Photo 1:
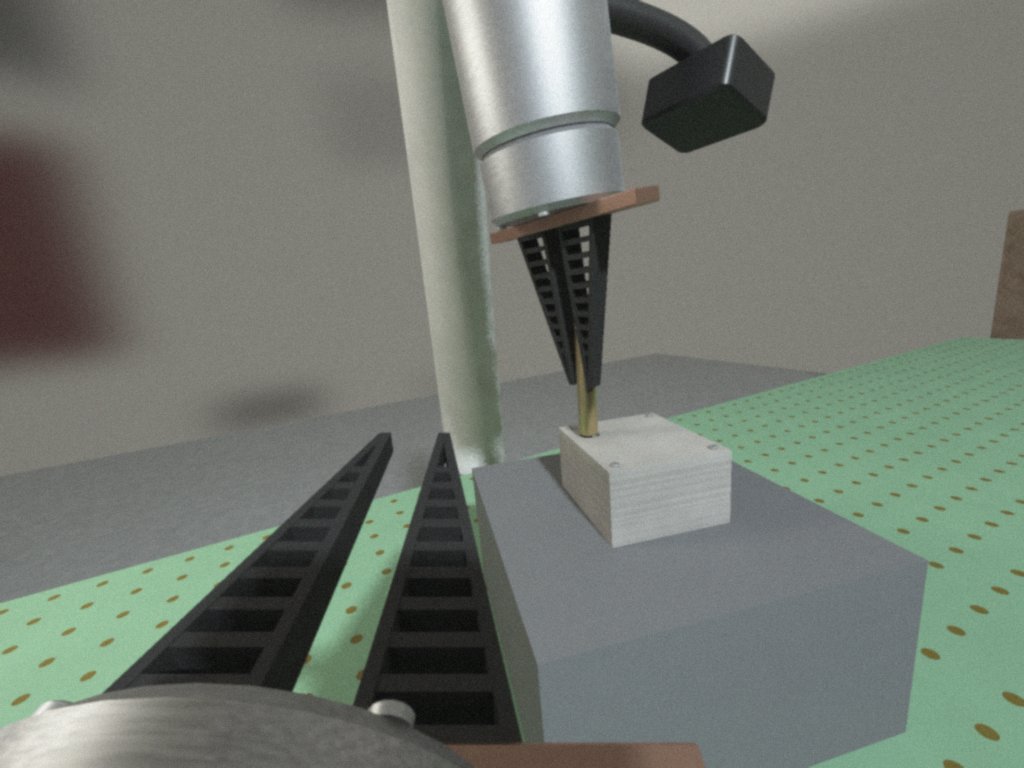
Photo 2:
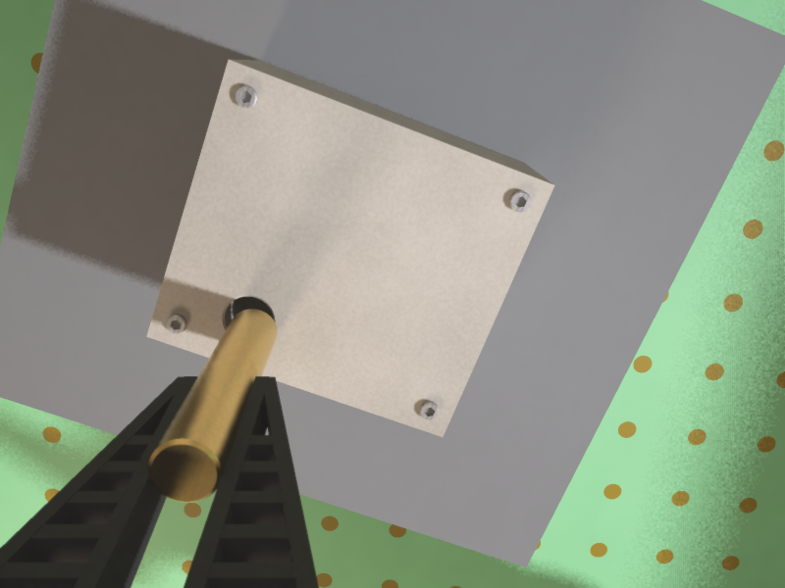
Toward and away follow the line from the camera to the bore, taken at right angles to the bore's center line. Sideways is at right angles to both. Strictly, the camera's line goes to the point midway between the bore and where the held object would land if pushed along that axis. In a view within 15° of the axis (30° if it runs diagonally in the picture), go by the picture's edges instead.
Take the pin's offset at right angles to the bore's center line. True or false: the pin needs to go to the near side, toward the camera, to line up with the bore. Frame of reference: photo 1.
False
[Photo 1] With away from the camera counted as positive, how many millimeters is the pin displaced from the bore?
-2.2 mm
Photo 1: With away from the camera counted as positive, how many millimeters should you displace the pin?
2.2 mm
